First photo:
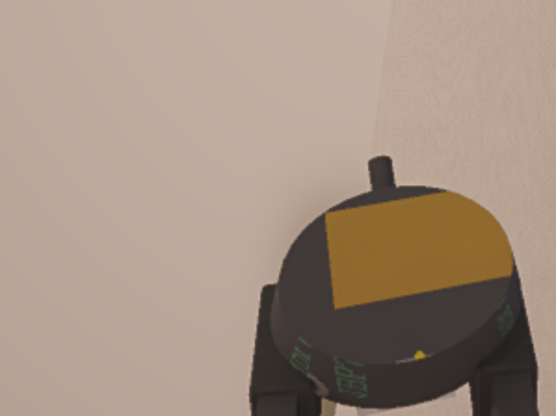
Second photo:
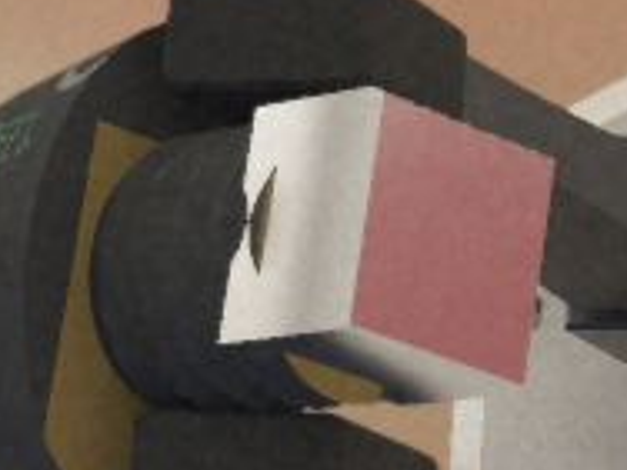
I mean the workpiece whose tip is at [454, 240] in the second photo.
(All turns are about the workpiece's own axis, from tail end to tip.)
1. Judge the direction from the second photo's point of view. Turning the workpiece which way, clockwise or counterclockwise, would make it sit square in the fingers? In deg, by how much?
counterclockwise, 6 degrees
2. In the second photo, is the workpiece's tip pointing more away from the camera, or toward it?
toward
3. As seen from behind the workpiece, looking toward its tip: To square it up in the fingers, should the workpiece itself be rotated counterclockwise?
no
